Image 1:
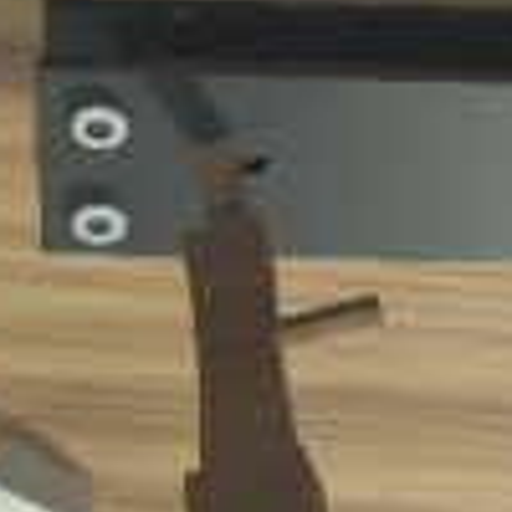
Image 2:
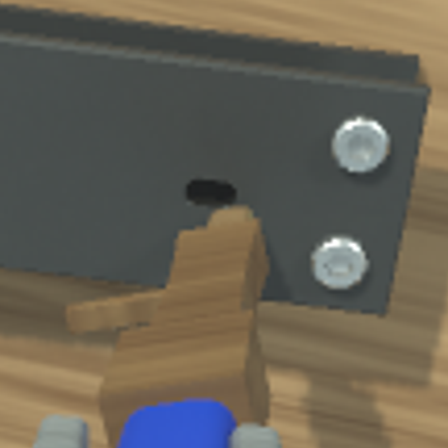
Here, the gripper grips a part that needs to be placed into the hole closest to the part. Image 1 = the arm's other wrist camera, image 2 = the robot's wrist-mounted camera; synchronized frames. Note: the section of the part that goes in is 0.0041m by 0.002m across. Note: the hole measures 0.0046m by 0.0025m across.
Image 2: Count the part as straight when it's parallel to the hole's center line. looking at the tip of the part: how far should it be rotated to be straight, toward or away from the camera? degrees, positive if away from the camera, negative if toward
-6°
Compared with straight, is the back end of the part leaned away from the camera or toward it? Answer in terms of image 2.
Toward the camera
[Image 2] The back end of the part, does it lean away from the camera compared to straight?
No
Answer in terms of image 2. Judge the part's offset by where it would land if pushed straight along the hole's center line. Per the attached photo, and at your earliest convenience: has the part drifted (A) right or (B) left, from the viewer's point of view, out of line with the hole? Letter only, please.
A
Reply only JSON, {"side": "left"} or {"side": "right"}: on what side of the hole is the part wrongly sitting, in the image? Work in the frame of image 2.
{"side": "right"}
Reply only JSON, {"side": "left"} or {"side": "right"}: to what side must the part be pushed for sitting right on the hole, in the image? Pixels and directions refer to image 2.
{"side": "left"}
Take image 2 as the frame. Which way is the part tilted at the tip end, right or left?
Right
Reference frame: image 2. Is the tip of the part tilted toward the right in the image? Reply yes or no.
yes
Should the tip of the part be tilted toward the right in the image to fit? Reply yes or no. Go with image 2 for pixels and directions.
no
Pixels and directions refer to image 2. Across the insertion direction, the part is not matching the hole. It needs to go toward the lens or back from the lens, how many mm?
Toward the lens, 2 mm.
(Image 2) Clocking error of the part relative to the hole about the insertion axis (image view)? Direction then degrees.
CCW 19 deg
